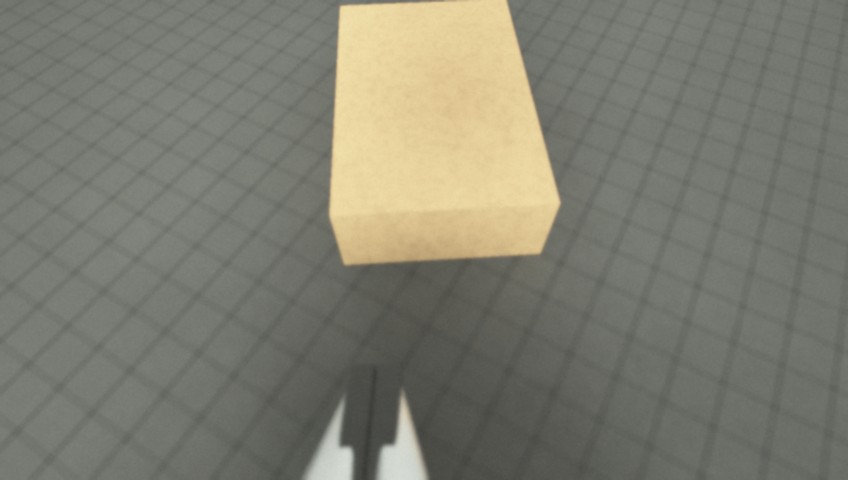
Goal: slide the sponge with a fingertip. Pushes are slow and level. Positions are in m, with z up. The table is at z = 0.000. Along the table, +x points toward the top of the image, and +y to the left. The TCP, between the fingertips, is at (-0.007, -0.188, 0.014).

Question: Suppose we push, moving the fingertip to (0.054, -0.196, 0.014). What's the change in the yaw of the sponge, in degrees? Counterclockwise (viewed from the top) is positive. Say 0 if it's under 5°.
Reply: 0
